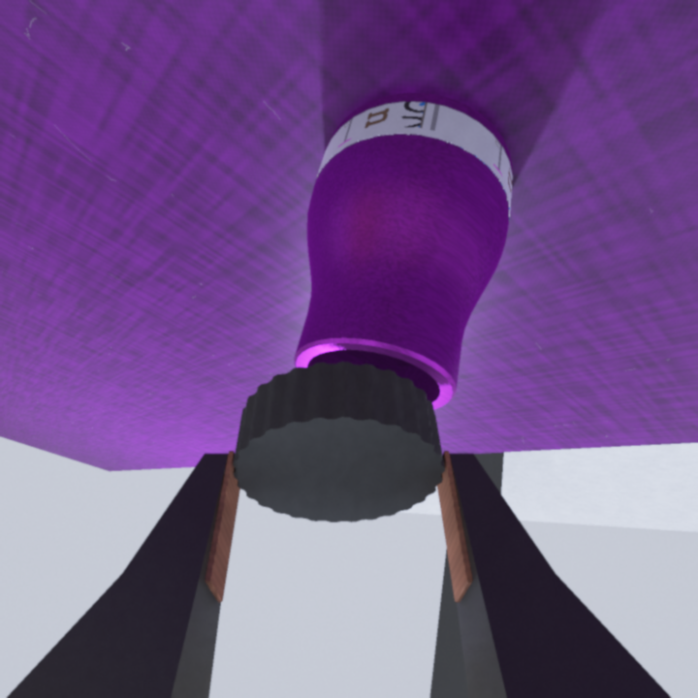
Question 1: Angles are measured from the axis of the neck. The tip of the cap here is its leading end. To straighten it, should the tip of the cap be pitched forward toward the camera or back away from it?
The tip should be pitched forward toward the camera.

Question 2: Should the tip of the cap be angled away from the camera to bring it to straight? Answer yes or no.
no

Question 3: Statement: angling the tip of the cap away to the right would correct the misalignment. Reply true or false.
true

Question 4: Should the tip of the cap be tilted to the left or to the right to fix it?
The tip should be tilted to the right.

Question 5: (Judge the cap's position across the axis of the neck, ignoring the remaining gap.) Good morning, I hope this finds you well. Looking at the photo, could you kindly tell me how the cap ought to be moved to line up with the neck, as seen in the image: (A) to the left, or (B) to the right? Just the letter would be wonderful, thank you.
B

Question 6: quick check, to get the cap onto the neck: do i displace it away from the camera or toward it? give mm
toward the camera, 3.7 mm

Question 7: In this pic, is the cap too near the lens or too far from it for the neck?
Too far
